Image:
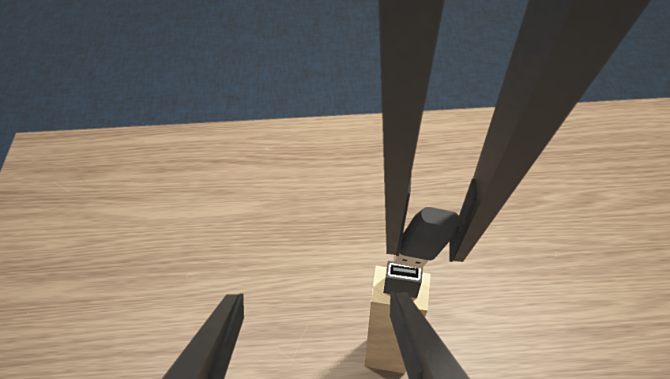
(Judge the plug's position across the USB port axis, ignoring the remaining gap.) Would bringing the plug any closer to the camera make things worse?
Yes
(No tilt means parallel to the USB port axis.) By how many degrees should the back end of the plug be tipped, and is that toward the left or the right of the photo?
11°, toward the left.
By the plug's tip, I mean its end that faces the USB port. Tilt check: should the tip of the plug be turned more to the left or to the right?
right
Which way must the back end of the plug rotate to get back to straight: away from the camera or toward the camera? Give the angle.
Away from the camera, 2°
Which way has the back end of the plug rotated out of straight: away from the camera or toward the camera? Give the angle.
Toward the camera, 2°
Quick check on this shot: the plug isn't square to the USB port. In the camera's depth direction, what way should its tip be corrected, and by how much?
Toward the camera, 2°
